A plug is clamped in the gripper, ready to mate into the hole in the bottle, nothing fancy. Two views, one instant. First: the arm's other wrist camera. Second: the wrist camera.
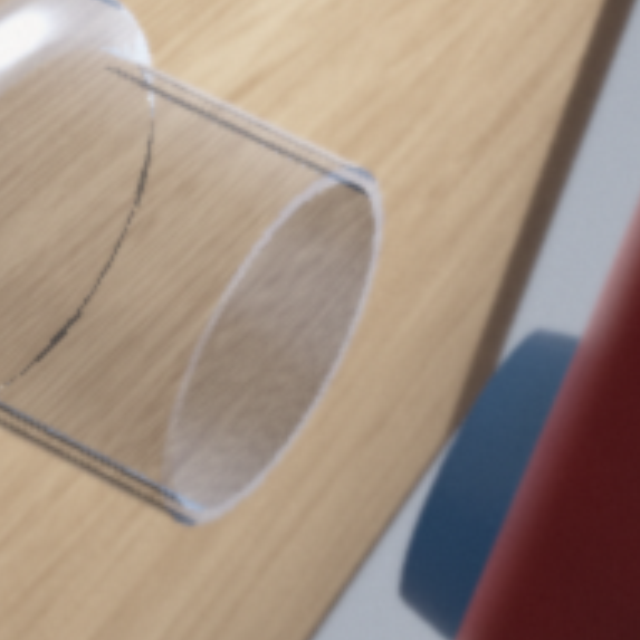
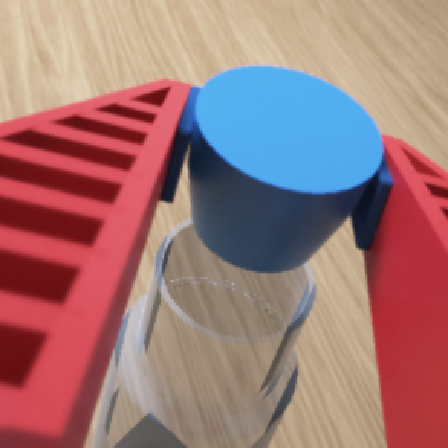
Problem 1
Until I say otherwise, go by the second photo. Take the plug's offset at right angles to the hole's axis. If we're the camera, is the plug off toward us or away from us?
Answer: toward us
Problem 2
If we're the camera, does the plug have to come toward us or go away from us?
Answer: away from us
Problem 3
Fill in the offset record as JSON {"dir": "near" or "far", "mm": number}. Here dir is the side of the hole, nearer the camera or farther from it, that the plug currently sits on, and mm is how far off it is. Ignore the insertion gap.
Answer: {"dir": "near", "mm": 4.9}
